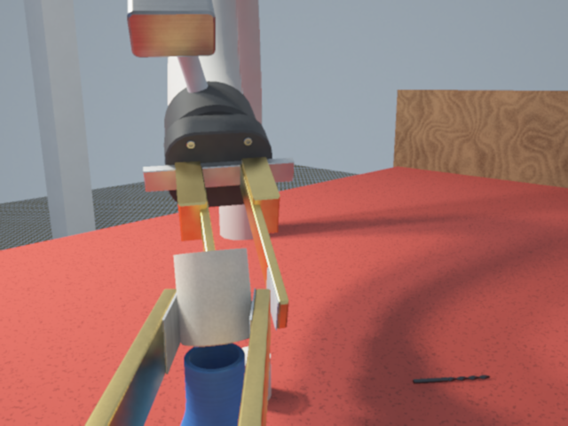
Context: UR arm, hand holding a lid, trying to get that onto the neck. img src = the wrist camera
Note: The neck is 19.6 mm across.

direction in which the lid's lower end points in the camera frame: [0.10, 0.99, -0.09]
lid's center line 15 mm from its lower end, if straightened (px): (216,295)
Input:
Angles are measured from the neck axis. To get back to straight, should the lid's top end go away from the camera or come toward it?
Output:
Toward
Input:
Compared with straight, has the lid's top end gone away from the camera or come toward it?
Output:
Away
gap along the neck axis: 5.3 mm
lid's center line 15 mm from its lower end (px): (214,291)
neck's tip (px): (214,355)
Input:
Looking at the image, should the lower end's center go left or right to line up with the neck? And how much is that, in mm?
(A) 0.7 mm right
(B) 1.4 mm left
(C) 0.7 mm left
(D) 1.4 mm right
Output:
B
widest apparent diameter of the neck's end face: 62 px
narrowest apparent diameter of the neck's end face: 32 px
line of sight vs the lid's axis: 82 deg
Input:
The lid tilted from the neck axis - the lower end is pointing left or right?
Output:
right
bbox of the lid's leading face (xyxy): [181, 332, 254, 346]
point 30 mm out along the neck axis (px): (211,267)
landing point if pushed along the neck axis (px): (218,354)
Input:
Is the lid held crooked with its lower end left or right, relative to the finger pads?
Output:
right
